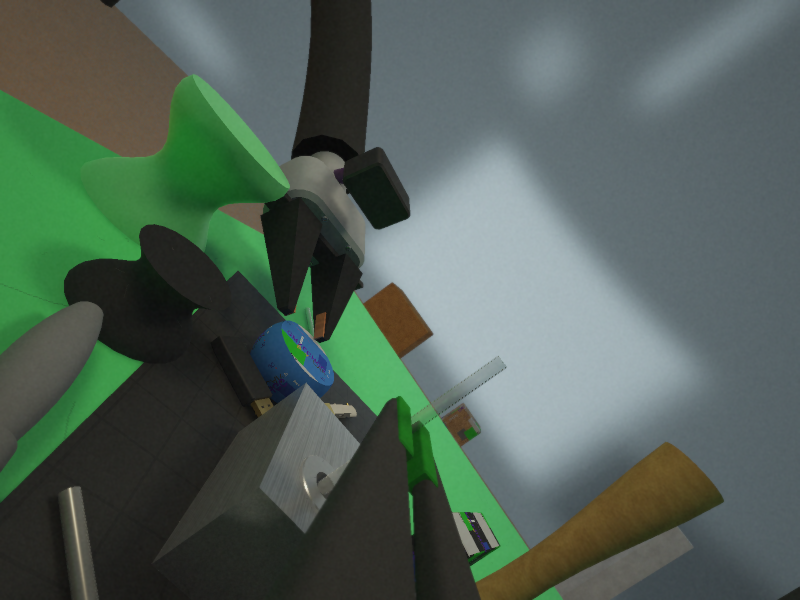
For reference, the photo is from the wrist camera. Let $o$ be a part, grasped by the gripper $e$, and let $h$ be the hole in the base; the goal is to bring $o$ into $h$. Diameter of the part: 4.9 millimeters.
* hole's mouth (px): [326, 486]
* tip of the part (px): [322, 488]
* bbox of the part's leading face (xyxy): [317, 481, 326, 494]
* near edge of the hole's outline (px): [319, 490]
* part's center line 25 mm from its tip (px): [378, 448]
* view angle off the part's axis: 61°
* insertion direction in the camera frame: [-0.80, 0.59, 0.08]
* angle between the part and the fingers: 90°

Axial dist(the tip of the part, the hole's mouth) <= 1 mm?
yes
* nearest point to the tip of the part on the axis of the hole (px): [326, 486]
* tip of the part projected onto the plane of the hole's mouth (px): [321, 488]

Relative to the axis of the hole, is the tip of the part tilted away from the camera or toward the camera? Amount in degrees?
0°

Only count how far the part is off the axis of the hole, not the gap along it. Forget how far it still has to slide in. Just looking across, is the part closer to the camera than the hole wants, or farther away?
closer
